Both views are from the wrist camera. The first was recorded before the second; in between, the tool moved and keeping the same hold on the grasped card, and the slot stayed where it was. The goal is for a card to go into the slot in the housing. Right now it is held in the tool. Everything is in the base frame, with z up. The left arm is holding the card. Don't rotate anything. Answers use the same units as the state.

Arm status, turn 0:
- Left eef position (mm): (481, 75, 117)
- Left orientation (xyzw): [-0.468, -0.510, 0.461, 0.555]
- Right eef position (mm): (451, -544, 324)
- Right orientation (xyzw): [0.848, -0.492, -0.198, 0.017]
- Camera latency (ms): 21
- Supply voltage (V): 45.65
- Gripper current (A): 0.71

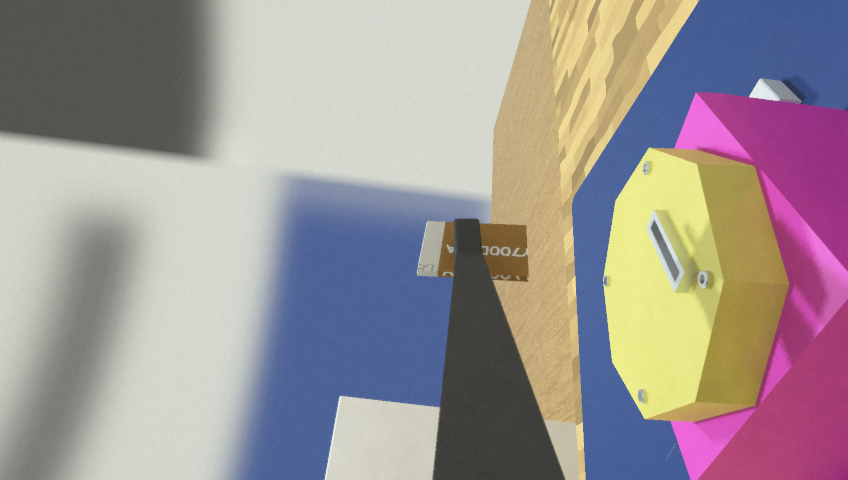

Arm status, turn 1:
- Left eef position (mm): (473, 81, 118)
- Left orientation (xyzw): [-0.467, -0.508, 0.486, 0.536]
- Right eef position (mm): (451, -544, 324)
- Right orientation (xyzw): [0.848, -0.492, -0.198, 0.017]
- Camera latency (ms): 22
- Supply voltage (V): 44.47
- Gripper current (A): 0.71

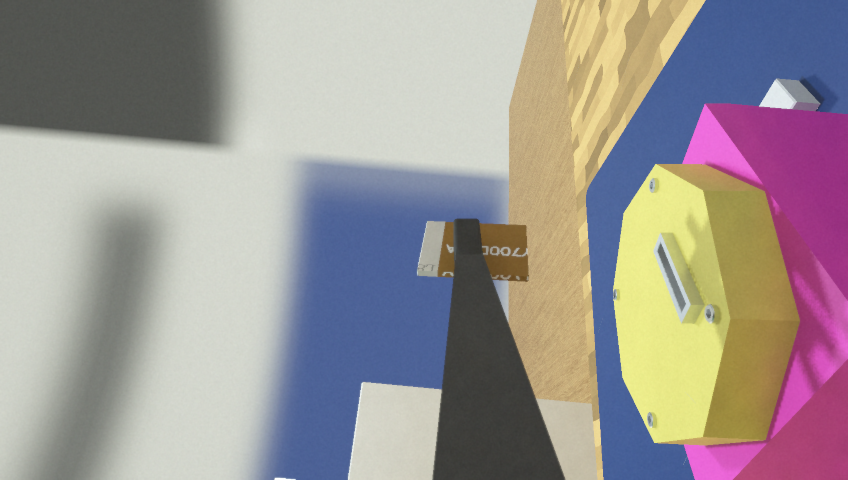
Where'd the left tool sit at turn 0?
(481, 75, 117)
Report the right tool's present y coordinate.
-544
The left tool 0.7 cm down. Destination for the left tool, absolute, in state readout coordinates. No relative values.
(473, 81, 111)
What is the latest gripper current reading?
0.71 A
